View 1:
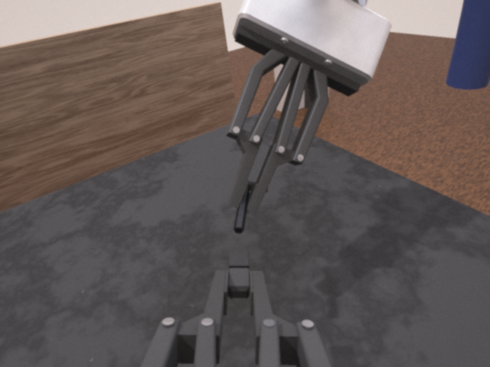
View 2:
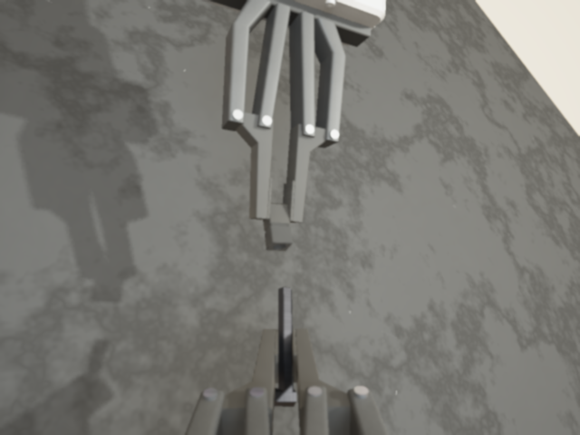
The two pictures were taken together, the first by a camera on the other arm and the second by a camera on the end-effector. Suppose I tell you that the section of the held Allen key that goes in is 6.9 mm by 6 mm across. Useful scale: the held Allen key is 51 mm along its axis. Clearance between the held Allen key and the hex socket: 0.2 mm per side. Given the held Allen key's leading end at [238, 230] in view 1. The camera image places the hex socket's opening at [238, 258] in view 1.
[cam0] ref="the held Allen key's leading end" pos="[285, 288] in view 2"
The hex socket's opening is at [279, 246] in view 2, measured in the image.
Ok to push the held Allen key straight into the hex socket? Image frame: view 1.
No. Swing the held Allen key's back end 7° left, pivoting on its tip. Then push it straight in.
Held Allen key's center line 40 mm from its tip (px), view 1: [245, 191]
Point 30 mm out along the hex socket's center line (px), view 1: [238, 221]
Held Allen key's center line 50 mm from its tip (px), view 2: [286, 405]
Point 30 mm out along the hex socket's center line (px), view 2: [287, 305]
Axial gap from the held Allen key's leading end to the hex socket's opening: 22.0 mm
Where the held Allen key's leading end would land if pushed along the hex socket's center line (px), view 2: [279, 247]
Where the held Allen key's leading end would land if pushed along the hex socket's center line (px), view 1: [238, 258]
